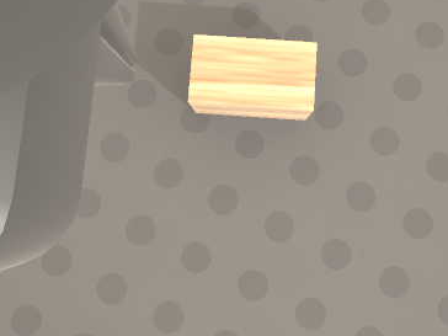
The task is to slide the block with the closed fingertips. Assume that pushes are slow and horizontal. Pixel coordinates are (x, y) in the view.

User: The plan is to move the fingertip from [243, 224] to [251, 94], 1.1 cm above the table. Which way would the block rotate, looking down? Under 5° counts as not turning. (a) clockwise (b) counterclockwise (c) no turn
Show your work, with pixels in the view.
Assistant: In the view, it goes mostly up.
The center of mass is at [252, 79].
The push's line passes through the center of mass.
Pushing up, through the center of mass, slides it with almost no turn.
Answer: c
